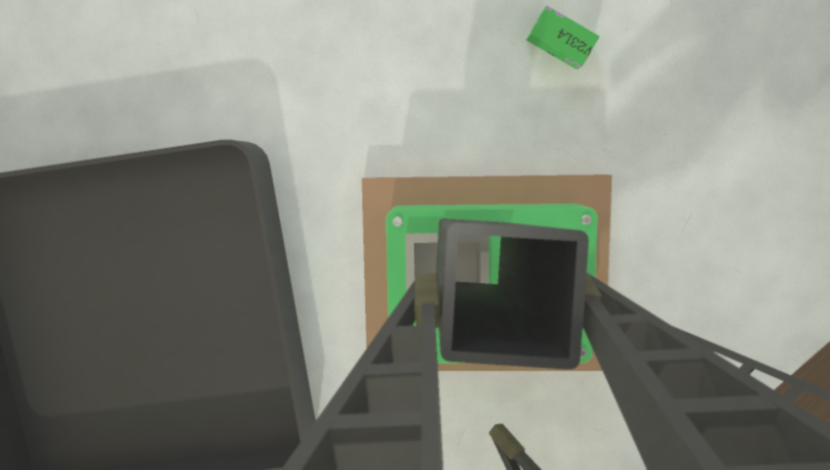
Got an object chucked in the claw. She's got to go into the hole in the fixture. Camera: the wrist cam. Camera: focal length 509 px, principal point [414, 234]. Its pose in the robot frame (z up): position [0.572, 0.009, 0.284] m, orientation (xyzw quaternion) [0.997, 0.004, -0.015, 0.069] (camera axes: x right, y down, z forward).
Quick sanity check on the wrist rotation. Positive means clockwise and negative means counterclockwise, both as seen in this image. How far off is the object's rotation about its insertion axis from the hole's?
4°

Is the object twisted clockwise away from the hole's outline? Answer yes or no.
Yes

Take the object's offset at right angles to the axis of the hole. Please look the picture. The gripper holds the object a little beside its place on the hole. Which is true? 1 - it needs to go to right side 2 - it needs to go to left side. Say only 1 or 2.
2

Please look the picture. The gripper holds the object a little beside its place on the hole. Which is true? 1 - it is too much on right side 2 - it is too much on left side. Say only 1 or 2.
1

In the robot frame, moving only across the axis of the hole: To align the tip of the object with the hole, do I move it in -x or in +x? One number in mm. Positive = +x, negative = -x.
-10

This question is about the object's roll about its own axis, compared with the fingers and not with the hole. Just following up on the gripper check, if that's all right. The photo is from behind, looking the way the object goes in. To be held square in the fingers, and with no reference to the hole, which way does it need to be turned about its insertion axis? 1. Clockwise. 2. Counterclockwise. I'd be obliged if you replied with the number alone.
2

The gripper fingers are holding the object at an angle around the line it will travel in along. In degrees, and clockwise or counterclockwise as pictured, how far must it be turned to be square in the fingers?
7 degrees, counterclockwise

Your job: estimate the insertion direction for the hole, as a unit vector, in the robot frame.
[0.00, 0.00, -1.00]

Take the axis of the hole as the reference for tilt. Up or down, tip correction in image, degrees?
Up 6°

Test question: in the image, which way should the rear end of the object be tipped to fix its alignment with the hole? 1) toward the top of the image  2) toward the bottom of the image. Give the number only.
2

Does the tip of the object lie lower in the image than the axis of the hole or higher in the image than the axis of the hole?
Higher
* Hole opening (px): [447, 275]
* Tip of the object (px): [470, 253]
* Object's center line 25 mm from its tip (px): [475, 258]
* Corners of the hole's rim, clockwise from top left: [413, 242], [480, 242], [480, 306], [414, 307]
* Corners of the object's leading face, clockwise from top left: [439, 218], [507, 222], [502, 289], [435, 285]
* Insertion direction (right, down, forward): [0.03, -0.14, 0.99]
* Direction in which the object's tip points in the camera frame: [0.03, -0.04, 1.00]
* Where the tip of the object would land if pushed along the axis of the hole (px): [469, 251]
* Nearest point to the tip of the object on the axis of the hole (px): [447, 278]
